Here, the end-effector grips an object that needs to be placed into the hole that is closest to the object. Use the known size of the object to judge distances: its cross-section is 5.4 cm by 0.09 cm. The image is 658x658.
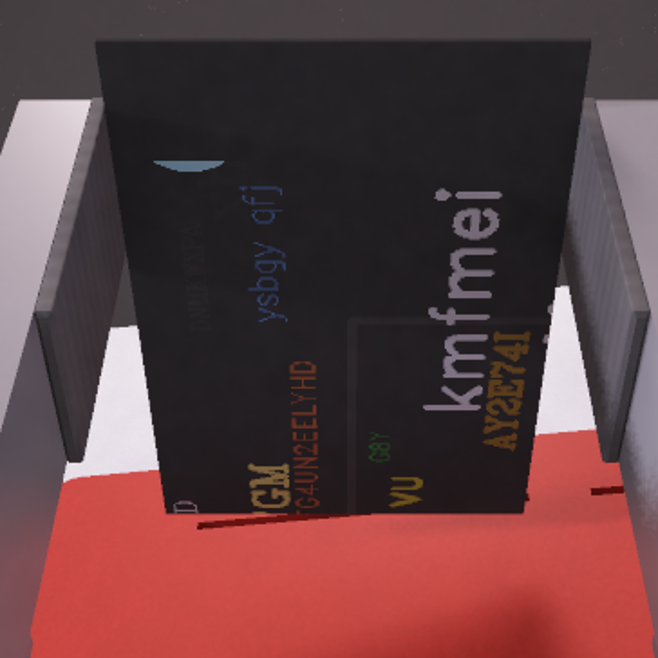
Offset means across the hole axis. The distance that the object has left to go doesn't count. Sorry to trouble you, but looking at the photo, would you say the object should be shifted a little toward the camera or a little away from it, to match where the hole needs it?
away
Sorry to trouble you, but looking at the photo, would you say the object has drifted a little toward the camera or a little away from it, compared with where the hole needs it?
toward
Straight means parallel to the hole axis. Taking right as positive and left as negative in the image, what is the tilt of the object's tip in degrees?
-10°
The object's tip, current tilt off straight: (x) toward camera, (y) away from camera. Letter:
y
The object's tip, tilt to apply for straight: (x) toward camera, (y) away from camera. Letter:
x
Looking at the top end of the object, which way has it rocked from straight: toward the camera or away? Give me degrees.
Toward the camera, 3°
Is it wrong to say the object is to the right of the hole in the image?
Yes
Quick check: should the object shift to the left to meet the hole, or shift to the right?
It should shift to the right.
